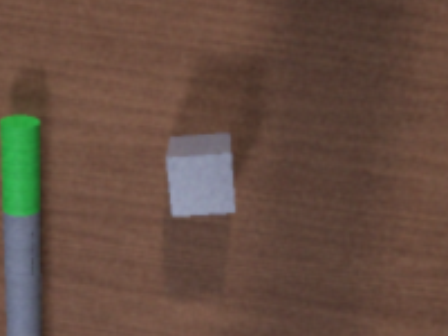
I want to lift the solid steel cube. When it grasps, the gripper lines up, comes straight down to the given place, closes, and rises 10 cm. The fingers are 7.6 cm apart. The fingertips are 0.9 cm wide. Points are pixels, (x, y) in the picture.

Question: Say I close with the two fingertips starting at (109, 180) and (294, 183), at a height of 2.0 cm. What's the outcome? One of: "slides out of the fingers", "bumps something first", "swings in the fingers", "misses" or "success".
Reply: success
